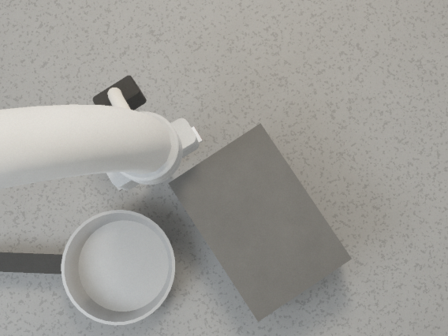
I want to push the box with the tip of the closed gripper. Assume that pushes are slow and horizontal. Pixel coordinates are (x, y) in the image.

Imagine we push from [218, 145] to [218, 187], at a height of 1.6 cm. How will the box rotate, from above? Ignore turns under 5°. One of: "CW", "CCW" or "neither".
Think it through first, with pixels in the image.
In the image, it goes mostly down.
The center of mass is at [258, 221].
The push's line passes left of the center of mass.
Pushing down, left of the center of mass, turns it counterclockwise.
Answer: CCW
